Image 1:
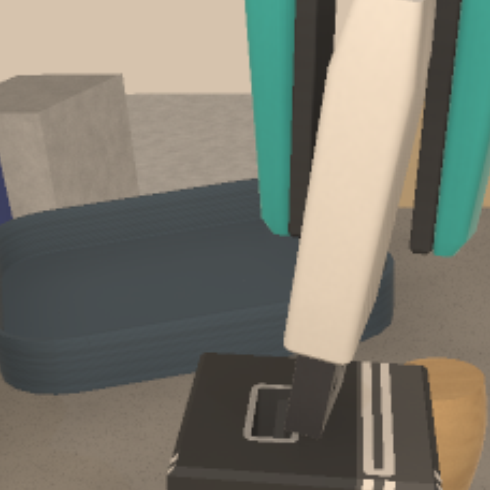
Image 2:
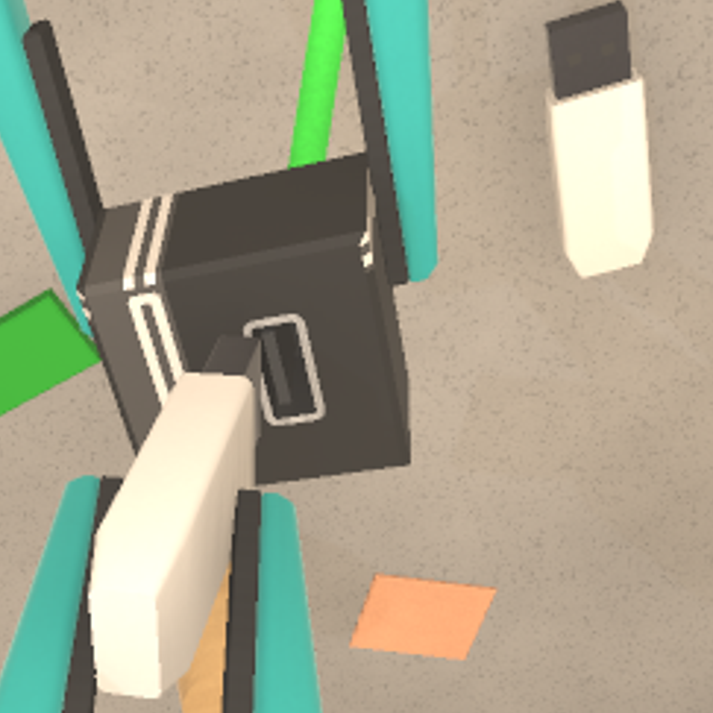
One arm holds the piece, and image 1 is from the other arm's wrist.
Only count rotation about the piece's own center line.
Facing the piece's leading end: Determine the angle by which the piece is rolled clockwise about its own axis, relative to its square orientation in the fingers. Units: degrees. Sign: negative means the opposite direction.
7
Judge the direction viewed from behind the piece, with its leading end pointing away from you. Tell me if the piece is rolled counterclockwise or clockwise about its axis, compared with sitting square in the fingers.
counterclockwise
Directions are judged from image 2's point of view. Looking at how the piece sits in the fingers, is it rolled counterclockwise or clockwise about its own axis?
counterclockwise
